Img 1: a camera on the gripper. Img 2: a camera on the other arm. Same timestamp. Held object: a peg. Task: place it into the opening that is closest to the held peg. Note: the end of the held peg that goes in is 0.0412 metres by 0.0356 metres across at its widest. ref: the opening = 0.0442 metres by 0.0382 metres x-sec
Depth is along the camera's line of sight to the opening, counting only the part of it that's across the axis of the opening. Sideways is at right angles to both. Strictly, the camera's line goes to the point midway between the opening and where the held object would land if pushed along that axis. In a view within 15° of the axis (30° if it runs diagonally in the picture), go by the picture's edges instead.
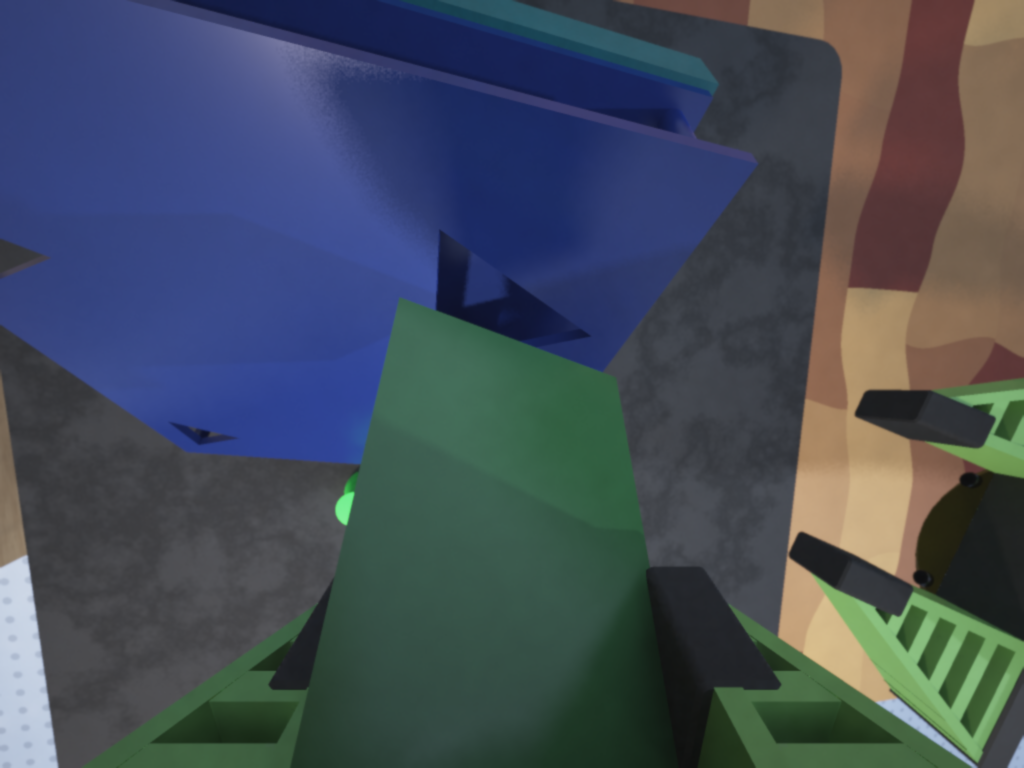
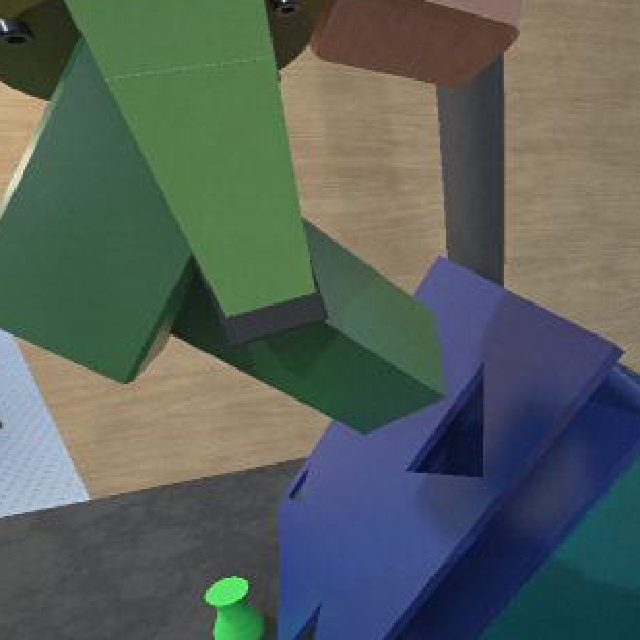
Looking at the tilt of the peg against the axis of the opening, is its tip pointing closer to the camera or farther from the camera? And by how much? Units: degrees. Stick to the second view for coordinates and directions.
0 degrees
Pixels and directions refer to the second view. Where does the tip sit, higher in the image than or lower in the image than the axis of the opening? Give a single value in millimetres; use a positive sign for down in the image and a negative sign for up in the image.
-6.9
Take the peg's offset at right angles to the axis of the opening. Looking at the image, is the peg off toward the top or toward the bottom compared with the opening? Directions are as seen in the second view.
It's off toward the top of the image.
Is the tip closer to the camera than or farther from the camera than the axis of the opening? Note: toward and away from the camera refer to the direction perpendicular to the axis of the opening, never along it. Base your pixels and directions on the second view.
closer
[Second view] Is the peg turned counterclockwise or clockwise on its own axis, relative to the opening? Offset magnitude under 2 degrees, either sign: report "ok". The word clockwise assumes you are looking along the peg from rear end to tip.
counterclockwise
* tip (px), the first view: (491, 377)
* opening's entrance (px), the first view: (490, 321)
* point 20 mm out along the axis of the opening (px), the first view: (486, 394)
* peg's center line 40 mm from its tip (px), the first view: (480, 630)
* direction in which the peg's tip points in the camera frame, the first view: [0.00, -0.85, 0.53]
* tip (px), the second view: (412, 381)
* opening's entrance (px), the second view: (454, 434)
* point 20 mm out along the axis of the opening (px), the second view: (399, 402)
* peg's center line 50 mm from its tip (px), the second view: (231, 269)
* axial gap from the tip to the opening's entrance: 20.4 mm
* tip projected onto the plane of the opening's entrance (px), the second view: (468, 415)
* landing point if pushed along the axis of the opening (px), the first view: (494, 300)
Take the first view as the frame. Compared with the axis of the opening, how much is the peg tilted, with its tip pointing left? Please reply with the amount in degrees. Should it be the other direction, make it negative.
0
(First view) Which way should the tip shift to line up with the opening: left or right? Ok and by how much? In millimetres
left, 0.7 mm
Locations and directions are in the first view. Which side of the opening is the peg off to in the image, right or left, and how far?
Right, 0.7 mm
